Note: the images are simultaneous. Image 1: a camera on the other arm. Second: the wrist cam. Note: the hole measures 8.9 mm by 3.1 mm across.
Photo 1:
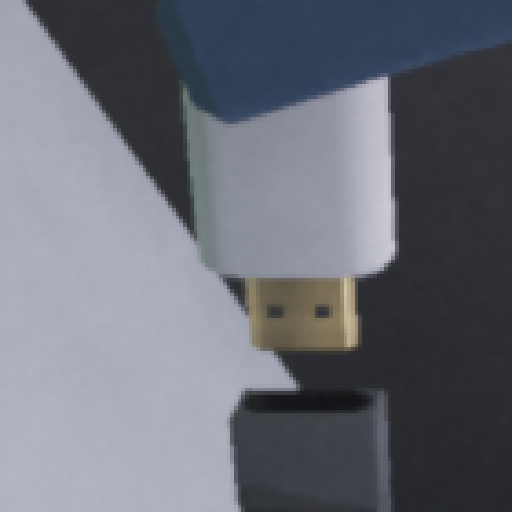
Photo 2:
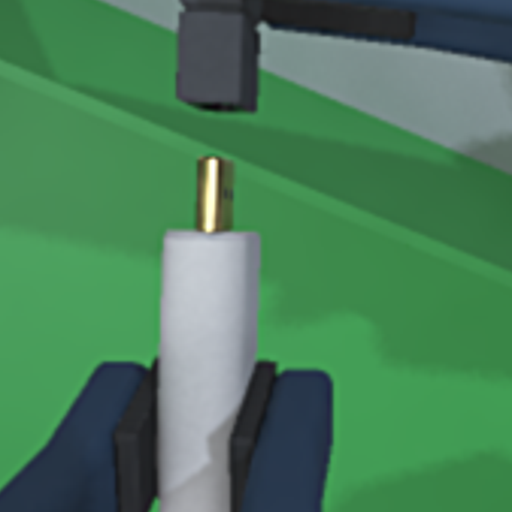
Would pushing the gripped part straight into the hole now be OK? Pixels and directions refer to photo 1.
Yes. It's lined up and straight, so guide it straight in.
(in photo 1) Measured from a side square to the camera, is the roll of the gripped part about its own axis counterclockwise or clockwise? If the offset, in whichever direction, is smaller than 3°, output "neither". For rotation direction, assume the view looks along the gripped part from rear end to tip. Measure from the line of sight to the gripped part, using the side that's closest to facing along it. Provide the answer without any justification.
clockwise
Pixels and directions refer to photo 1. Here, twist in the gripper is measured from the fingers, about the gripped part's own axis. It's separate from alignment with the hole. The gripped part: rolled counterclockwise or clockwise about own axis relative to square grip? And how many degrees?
0°
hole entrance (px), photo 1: (308, 401)
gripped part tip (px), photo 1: (304, 345)
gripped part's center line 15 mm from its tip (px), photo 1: (291, 159)
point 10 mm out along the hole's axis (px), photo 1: (300, 283)
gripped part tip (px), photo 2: (216, 158)
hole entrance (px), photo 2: (218, 107)
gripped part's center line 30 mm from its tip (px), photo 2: (206, 471)
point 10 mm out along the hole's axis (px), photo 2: (214, 212)
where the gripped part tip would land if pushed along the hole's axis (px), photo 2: (218, 107)
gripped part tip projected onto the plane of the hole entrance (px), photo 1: (308, 401)
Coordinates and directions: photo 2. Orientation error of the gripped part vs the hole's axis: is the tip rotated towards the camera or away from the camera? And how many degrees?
0°
